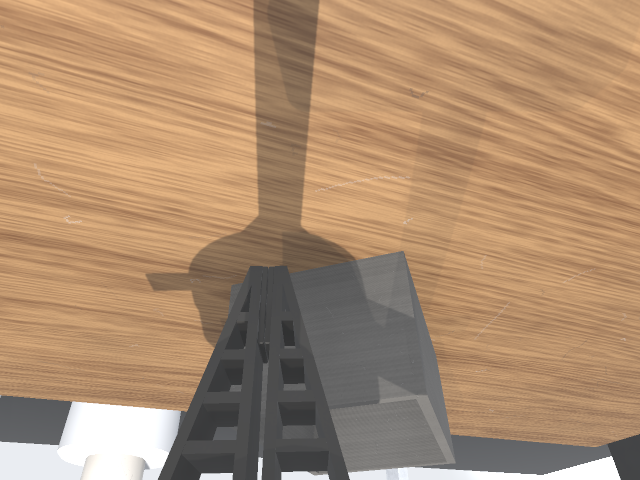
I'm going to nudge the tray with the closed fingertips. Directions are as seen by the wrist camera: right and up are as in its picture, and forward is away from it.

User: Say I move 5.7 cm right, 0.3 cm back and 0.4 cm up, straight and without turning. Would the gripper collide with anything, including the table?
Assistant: No.

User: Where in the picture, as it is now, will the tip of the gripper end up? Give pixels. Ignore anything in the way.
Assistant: (459, 266)

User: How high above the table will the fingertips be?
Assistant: 3.2 cm

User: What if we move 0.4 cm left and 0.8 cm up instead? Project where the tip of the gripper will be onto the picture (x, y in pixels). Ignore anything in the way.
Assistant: (257, 251)

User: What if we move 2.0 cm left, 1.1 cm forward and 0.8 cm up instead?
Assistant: (215, 252)

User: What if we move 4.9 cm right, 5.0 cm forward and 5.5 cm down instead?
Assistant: (401, 399)
